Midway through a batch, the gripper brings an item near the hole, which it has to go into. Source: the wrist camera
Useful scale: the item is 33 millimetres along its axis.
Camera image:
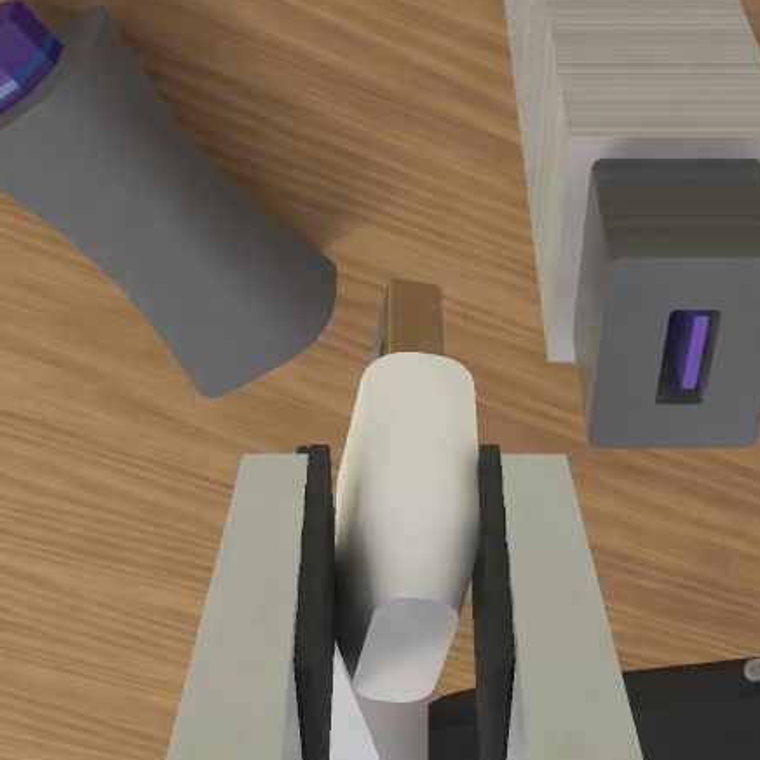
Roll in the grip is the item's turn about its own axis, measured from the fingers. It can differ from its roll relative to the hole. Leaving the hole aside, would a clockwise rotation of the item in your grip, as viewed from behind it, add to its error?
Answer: Yes
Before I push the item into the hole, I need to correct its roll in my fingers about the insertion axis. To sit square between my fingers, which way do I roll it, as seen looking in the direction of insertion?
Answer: Counterclockwise
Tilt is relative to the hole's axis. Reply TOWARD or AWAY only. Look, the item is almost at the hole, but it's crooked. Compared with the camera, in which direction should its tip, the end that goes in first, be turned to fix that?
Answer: AWAY
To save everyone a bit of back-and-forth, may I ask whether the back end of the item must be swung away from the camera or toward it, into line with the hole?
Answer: Toward
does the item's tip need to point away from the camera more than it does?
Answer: yes
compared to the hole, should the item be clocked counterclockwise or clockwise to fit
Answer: counterclockwise
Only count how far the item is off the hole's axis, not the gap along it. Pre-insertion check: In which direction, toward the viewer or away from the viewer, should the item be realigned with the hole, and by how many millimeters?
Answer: Away from the viewer, 17 mm
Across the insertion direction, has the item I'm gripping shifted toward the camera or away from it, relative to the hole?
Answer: It has shifted toward the camera.
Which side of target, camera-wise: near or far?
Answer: Near.
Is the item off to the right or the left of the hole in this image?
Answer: The left
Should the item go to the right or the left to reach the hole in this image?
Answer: The right
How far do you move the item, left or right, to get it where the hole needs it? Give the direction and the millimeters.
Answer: 26 mm right
